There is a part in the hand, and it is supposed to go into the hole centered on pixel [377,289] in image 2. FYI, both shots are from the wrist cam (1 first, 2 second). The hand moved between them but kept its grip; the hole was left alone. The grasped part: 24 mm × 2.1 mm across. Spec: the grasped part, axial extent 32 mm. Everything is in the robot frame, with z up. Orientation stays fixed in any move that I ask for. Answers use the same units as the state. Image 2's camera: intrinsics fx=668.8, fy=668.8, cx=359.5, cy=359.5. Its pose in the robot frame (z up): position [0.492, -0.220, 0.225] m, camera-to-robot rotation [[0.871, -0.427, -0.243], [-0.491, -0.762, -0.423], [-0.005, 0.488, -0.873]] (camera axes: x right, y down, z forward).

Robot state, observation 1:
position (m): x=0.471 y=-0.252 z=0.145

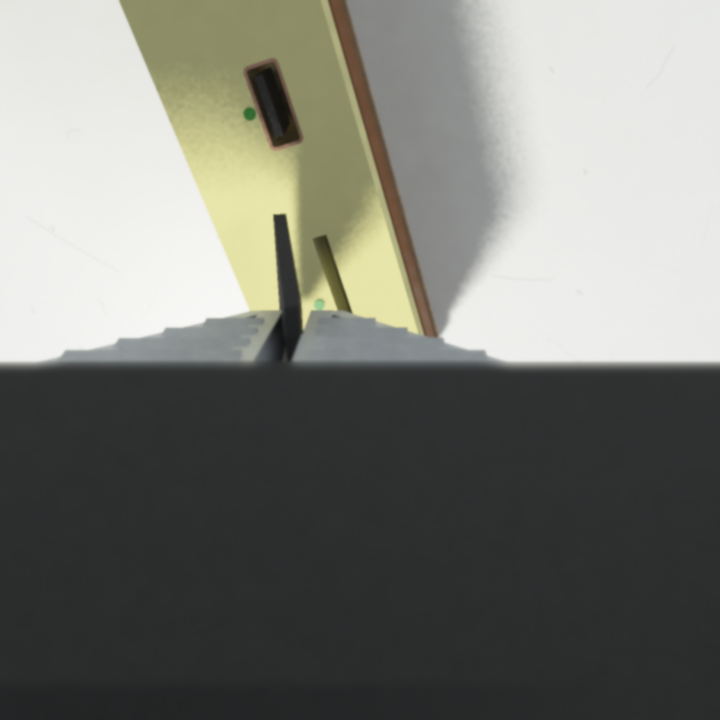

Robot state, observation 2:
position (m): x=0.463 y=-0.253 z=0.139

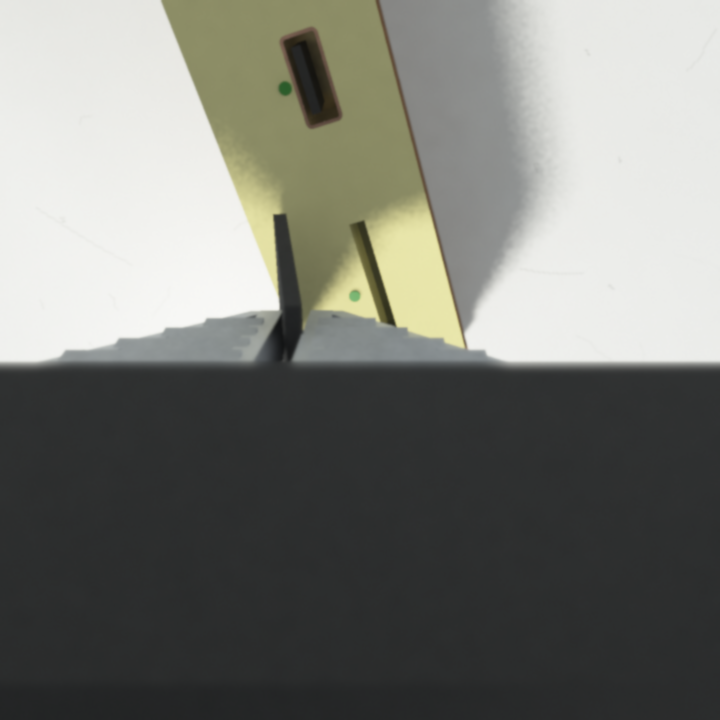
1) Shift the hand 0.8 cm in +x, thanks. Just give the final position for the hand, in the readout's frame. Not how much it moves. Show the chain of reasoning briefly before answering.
Now at x=0.463 y=-0.253 z=0.139
Move by x=0.008 y=0.000 z=0.000
x: 0.463 + 0.008 = 0.471
y: -0.253 + 0.000 = -0.253
z: 0.139 + 0.000 = 0.139
Final answer: x=0.471 y=-0.253 z=0.139
